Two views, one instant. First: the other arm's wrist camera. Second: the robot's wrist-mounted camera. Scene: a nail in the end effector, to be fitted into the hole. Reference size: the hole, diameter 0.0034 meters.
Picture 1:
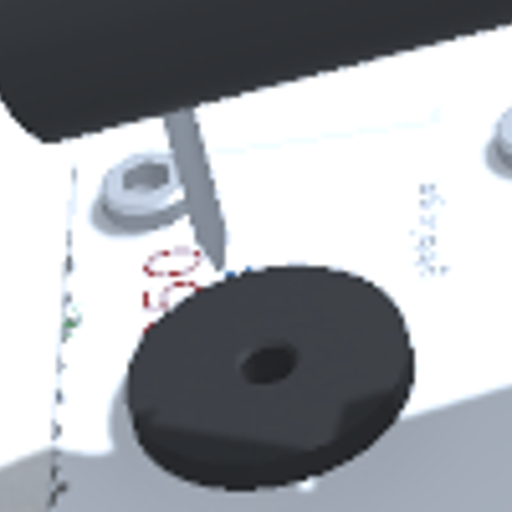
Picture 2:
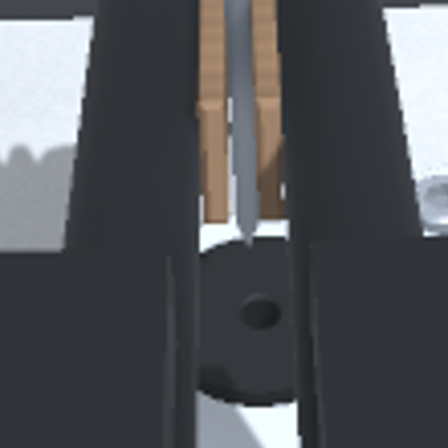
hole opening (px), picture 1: (266, 362)
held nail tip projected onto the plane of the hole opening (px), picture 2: (251, 302)
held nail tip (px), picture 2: (248, 244)
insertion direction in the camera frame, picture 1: [0.11, 0.80, 0.59]
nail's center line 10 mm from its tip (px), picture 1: (187, 148)
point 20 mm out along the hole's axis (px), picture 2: (254, 160)
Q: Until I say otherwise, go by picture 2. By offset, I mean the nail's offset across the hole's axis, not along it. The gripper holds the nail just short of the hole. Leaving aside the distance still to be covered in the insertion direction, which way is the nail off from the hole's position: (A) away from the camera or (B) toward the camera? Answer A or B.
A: A
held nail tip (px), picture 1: (221, 272)
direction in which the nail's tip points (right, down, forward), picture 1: [0.11, 0.80, 0.59]
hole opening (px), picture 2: (260, 311)
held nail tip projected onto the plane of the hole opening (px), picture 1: (247, 370)
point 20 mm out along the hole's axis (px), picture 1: (202, 116)
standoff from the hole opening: 8 mm
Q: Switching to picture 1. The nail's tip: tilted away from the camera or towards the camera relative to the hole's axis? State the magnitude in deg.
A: 0 degrees
